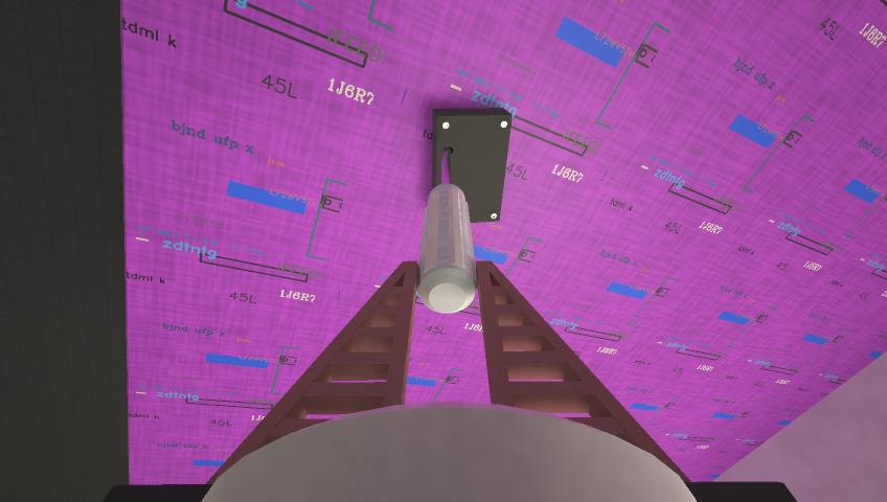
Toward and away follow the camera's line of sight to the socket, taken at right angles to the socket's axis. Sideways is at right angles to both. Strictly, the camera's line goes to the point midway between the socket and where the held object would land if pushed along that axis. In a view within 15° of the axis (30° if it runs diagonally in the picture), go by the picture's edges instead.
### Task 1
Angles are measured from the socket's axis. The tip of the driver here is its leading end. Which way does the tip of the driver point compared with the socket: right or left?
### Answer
Right
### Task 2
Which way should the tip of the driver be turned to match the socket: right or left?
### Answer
Left
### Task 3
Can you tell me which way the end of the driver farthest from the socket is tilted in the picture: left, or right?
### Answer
Left
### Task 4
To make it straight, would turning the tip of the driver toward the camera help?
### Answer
Yes
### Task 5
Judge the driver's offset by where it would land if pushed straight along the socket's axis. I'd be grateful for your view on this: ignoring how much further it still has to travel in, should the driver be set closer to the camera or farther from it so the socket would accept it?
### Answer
farther
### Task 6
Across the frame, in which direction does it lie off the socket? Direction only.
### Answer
left
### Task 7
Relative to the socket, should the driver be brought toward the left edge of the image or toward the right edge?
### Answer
It should be brought toward the right edge.
